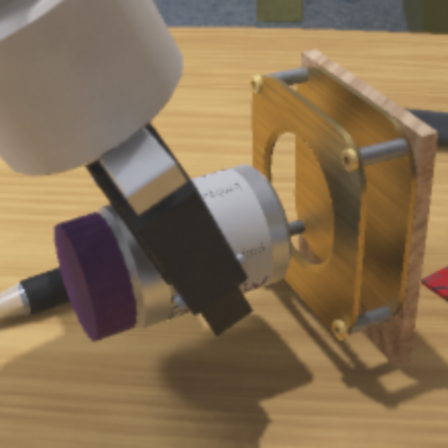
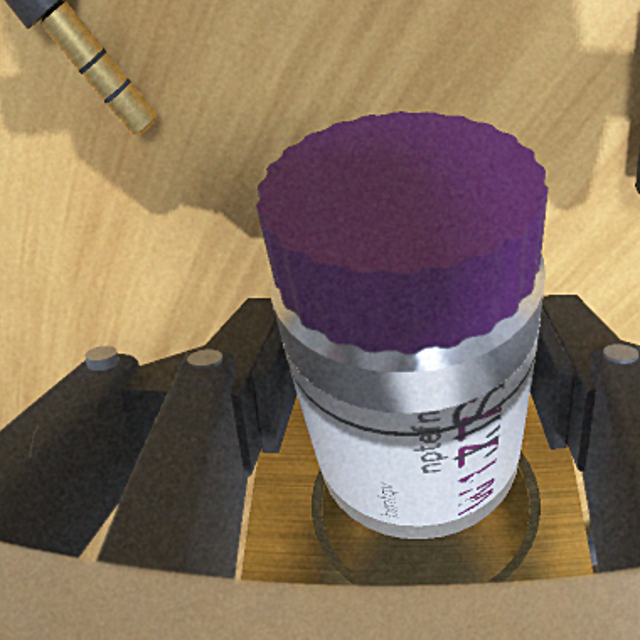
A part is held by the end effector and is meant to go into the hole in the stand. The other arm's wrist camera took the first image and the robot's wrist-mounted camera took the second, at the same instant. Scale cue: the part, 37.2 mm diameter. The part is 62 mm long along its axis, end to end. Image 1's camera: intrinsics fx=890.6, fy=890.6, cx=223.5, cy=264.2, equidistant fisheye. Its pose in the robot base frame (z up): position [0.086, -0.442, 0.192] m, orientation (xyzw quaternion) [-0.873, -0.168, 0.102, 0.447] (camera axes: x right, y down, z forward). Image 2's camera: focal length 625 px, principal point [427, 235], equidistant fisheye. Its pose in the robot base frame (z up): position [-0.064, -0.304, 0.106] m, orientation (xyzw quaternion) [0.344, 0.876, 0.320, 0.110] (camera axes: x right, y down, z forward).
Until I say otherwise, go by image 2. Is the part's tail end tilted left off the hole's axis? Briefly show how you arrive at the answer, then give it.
Leading end at [419, 455]
50 mm back along its center line: [405, 251]
If it were straight, that would be at [419, 257]
The difference has a component of 13.6 px left
At about 7.64 px/mm, that's 13.6 / 7.64 = 1.8 mm
Its tail end leans asin(1.8 / 50) = 2° that way, so its leading end points right
So: Yes
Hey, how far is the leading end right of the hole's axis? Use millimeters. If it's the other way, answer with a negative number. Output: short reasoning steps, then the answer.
Leading end at [419, 455], hole at [426, 499]
Gap along the axis ≈ 11.7 mm
Pushed straight in, it lands at [419, 483]
Its miss has a component of 6.3 px left
Scale that way ≈ 4.95 px/mm
Offset = 6.3 / 4.95 = 1.3 mm
So: -1.3
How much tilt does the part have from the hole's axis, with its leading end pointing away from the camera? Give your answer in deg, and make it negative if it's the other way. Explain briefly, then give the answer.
If it were straight, the part would be seen about 30° from end-on
It's seen about 32° from end-on
Its tail end leans 32 - 30 = 2° farther from the camera, so its leading end points closer to the camera
So: -2
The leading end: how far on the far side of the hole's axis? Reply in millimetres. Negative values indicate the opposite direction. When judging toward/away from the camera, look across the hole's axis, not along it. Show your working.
Image 2: leading end at [419, 455], hole at [426, 499]
Image 1: leading end at [264, 221], hole at [296, 199]
Let g be the gap along the axis, d the offset away from image 2's camera, and s the offset to the right in image 2
s ≈ -1.3 mm
In image 2 it looks 8.5 mm out along the axis: 0.44 g + 0.9 d + 0.01 s = 8.5
In image 1 it looks 11.2 mm out along the axis: 0.91 g + 0.25 d + 0.34 s = 11.2
Solving: g = 11.8 mm, d = 3.7 mm
So: 3.7
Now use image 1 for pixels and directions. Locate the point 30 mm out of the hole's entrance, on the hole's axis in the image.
[208, 223]
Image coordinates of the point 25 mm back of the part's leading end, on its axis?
[190, 245]
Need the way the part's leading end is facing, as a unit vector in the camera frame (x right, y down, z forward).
[0.89, -0.30, 0.33]
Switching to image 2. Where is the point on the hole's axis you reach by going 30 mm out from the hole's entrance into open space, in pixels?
[427, 418]
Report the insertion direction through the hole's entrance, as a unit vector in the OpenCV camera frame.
[-0.01, 0.77, 0.64]
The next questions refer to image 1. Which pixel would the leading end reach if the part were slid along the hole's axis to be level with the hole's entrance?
[298, 211]
